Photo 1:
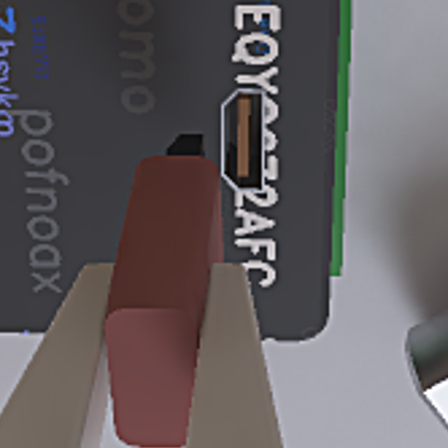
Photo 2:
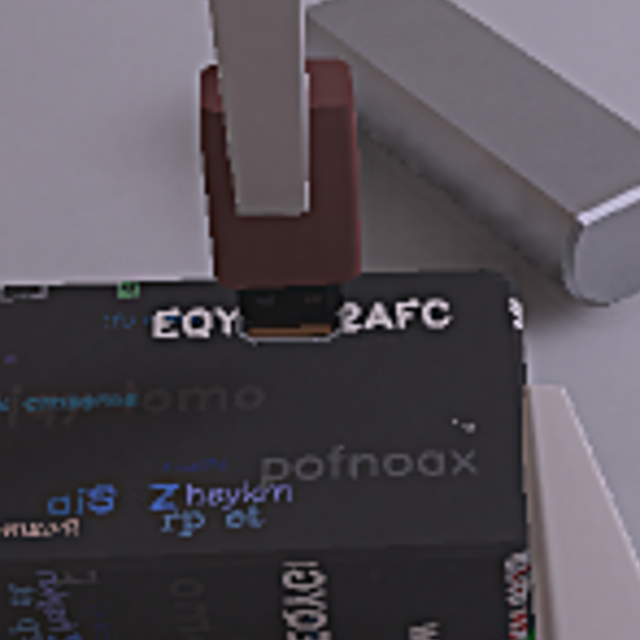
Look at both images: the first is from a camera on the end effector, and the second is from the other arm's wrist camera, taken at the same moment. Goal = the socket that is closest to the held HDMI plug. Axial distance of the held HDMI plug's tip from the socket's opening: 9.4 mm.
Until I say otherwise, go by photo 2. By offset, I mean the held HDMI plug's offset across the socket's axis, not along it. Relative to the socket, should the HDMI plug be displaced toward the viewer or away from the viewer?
Away from the viewer

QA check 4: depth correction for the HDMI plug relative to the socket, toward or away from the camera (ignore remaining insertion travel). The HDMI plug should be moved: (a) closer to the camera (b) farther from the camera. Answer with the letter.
b

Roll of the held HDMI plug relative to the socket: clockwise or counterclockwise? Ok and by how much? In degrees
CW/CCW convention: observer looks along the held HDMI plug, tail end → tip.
Counterclockwise, 2°

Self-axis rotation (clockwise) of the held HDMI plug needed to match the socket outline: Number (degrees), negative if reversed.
2

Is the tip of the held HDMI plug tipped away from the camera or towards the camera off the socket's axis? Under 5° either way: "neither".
neither

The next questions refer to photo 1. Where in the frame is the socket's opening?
[243, 141]

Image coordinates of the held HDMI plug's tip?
[187, 182]

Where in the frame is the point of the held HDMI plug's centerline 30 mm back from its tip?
[163, 329]

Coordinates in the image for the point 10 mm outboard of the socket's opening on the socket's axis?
[238, 181]

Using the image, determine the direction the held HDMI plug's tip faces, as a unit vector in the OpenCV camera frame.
[0.00, -0.53, 0.85]

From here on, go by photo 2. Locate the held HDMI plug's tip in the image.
[290, 310]

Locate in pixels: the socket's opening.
[291, 327]

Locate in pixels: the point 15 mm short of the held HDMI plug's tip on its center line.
[285, 228]

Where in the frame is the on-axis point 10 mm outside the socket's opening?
[286, 275]

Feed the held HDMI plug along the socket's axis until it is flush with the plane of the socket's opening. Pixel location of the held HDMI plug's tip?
[295, 358]

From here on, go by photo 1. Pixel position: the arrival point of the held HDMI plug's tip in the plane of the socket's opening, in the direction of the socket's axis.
[194, 143]
